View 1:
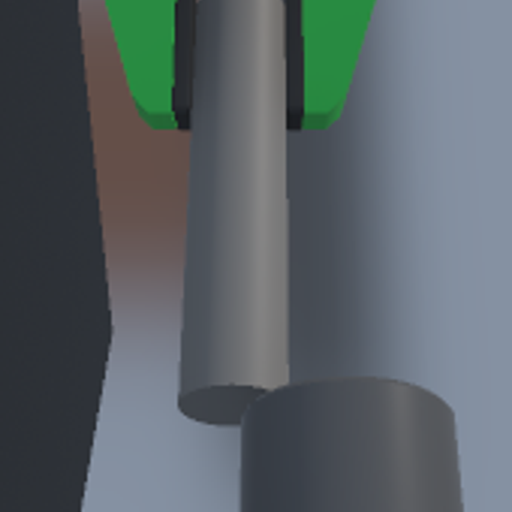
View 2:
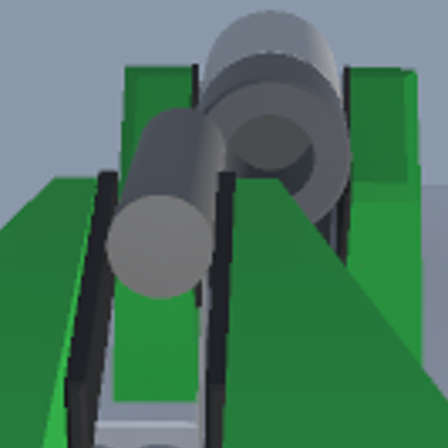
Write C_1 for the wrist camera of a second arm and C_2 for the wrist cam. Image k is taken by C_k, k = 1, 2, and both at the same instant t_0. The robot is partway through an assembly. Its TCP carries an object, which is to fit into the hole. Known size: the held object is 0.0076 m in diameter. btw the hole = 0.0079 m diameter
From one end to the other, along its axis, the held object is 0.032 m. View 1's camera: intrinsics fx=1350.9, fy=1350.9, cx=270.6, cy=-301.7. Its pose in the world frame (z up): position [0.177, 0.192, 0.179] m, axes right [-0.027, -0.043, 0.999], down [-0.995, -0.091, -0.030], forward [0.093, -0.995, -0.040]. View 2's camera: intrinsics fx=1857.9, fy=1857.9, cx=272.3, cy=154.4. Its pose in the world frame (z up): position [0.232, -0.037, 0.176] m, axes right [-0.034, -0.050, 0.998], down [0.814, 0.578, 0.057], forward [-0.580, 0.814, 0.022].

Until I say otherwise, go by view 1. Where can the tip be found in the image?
x=233, y=406

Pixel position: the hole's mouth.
x=347, y=415

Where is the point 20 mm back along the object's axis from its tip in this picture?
x=238, y=138

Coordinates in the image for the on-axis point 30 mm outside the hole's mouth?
x=332, y=33

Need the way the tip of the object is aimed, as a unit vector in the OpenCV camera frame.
[0.00, 0.68, -0.73]

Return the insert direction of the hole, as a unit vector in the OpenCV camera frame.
[0.00, 0.68, -0.73]

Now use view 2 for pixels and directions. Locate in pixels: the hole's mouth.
x=270, y=158

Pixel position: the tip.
x=181, y=149

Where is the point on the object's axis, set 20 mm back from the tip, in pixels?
x=169, y=205

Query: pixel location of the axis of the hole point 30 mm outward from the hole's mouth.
x=269, y=249

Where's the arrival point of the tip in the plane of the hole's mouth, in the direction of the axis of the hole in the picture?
x=182, y=147

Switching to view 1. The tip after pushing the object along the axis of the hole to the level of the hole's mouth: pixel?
x=233, y=420

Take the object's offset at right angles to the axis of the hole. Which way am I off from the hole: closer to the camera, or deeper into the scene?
Deeper into the scene.

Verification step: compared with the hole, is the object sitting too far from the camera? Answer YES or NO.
YES

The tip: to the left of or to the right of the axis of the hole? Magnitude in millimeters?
7.8 mm left

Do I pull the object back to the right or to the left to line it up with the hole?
right

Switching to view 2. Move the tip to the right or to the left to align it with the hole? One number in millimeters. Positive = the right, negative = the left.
+7.7

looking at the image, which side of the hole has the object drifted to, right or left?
left

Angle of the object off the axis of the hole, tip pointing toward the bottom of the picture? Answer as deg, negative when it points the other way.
0.0
